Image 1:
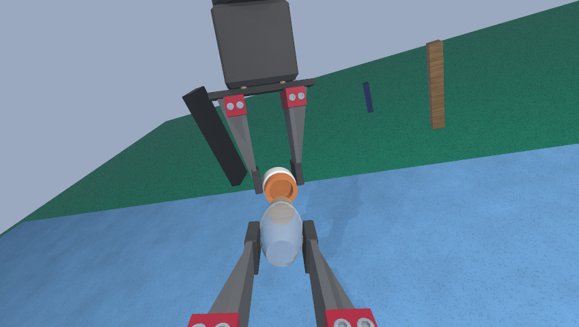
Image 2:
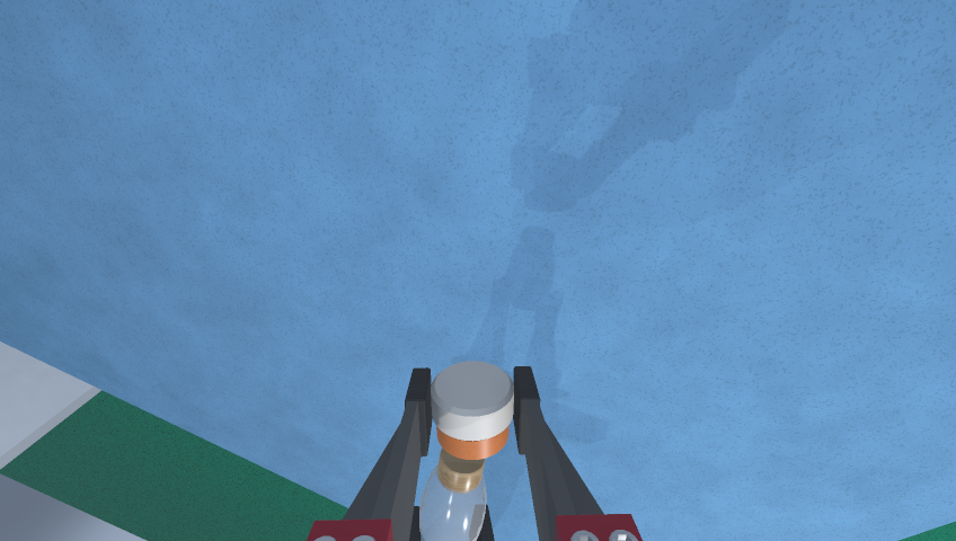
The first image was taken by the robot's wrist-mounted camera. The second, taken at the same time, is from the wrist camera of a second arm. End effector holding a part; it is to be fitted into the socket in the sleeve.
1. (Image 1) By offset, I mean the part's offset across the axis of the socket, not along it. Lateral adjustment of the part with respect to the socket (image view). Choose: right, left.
Right
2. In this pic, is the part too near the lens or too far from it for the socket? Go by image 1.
Too far
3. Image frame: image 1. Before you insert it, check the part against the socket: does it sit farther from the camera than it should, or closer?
Farther
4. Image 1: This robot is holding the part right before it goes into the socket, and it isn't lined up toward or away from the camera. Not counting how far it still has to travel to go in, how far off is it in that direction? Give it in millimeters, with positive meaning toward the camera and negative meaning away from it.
-4.4 mm
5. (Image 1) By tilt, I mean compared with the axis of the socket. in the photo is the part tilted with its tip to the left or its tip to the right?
right
